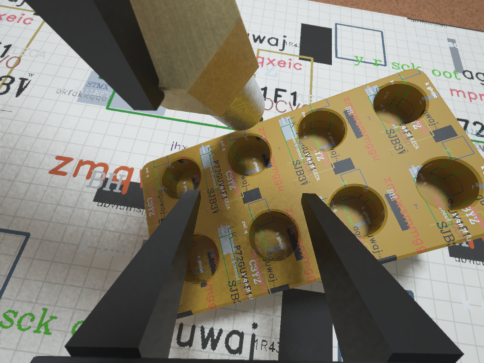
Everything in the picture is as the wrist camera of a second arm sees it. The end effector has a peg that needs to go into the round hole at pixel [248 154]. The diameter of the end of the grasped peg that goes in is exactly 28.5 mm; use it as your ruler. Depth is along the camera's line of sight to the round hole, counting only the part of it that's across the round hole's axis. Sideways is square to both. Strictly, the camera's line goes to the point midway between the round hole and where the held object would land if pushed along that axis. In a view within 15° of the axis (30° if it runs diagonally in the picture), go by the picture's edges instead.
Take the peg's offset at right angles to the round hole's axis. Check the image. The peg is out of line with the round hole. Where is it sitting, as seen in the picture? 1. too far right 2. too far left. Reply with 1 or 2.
1
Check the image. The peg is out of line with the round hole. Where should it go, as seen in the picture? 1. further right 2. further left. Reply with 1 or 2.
2
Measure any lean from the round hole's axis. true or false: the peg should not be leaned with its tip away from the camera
true
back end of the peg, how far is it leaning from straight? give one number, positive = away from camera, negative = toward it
-17.1°
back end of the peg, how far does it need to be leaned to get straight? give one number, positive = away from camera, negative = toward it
+17.1°
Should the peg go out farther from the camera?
No
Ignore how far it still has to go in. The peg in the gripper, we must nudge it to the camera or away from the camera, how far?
To the camera, 17 mm.
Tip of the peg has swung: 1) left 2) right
2
